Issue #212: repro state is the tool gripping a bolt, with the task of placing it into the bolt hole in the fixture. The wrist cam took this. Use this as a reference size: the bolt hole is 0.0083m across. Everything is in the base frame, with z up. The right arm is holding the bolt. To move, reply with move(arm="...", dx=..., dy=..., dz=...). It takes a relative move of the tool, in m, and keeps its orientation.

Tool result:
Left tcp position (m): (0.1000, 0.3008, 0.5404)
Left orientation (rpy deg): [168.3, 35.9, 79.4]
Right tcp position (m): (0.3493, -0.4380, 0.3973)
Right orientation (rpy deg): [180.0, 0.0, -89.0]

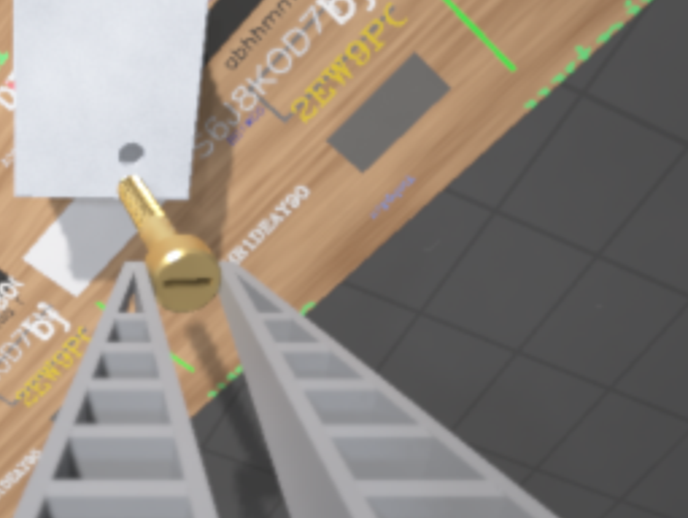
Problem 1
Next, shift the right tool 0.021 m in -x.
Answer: move(arm="right", dx=-0.0210, dy=0.0000, dz=0.0000)
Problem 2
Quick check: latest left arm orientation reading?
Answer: [168.3, 35.9, 79.4]
